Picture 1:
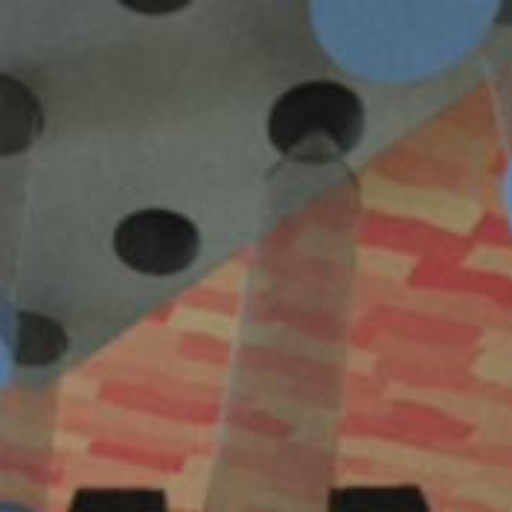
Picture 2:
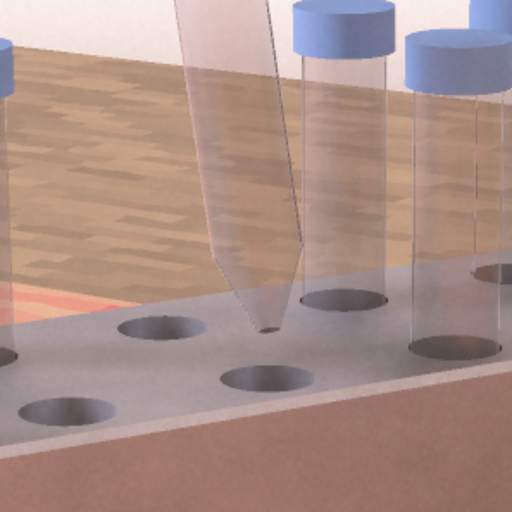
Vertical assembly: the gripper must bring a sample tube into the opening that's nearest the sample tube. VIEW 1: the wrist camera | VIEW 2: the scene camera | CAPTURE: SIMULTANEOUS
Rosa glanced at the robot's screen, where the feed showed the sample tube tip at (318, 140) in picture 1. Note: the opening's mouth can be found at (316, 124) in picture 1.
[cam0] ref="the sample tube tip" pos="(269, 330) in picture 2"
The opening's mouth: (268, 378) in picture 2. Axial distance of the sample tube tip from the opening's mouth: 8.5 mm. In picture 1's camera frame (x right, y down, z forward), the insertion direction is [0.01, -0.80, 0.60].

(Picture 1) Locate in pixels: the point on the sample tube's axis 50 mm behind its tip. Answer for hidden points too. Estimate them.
(289, 349)
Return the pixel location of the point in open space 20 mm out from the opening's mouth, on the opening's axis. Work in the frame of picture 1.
(323, 195)
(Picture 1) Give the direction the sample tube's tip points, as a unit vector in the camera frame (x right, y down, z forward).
[0.14, -0.79, 0.59]
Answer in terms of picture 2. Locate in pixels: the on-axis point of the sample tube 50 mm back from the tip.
(230, 62)
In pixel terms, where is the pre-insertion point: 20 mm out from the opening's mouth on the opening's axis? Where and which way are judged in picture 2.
(267, 273)
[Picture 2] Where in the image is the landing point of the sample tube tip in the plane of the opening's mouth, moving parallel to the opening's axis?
(269, 374)
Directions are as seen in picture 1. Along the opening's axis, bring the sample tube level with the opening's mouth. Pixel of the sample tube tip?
(315, 110)
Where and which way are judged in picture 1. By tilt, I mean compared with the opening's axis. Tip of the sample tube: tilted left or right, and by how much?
Right by 8°
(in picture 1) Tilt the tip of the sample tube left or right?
Left
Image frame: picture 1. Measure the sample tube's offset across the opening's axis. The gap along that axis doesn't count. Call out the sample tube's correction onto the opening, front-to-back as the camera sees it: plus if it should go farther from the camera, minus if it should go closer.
+3 mm
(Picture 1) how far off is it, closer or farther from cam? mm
closer, 3 mm
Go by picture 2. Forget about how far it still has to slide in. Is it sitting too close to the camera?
No
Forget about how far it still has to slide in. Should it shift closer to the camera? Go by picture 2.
Yes
